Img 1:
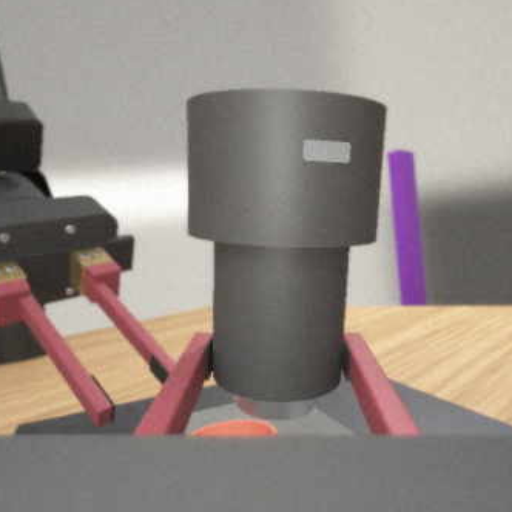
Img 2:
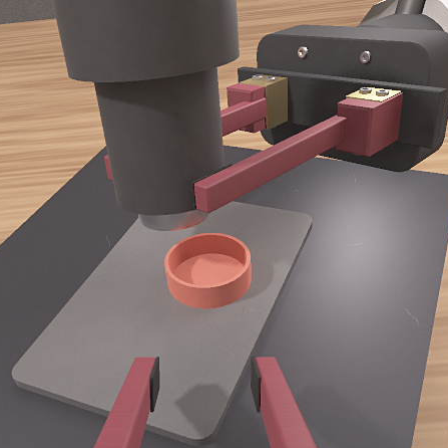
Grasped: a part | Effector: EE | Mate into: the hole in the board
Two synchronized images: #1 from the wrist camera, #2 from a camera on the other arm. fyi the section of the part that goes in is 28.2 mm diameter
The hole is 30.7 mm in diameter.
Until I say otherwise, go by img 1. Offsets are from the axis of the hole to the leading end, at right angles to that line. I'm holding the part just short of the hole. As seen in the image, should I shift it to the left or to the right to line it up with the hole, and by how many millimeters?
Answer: To the left, 17.6 mm

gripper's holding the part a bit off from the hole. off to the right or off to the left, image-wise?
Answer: to the right

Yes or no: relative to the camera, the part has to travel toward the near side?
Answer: No

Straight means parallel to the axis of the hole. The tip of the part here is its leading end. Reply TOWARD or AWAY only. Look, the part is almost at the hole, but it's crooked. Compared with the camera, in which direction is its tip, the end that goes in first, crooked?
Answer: AWAY

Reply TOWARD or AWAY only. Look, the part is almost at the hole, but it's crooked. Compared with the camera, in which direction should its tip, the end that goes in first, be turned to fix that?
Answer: TOWARD

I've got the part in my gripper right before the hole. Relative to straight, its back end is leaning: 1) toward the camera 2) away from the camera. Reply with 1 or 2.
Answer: 1

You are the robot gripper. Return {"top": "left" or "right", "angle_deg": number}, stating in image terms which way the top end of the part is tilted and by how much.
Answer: {"top": "right", "angle_deg": 7.7}

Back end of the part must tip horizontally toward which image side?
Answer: Left

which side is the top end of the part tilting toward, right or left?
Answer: right
